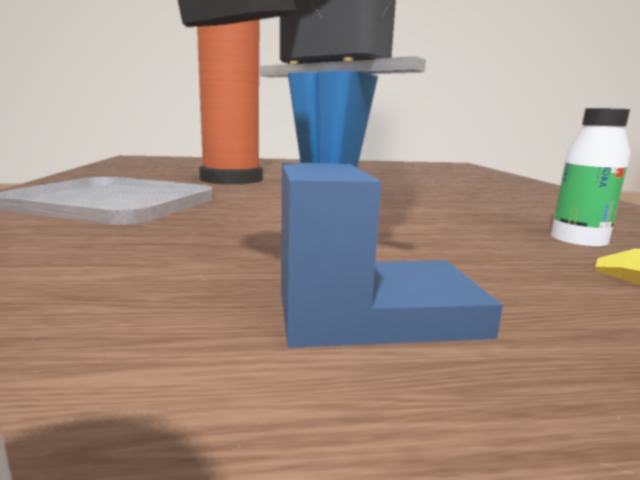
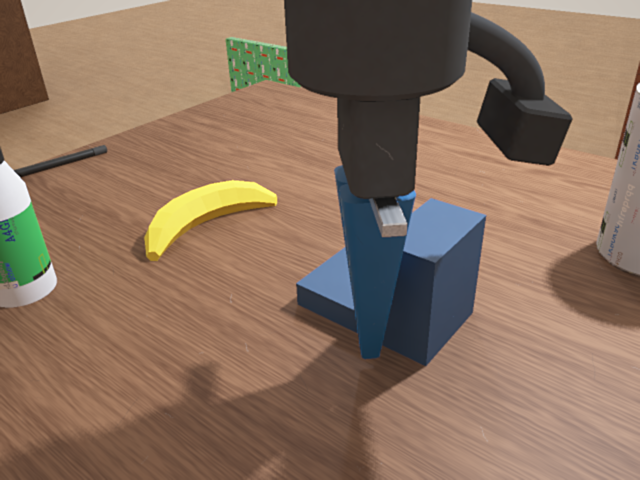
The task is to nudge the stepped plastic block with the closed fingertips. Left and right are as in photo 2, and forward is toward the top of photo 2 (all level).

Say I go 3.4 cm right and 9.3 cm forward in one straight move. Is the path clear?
No.
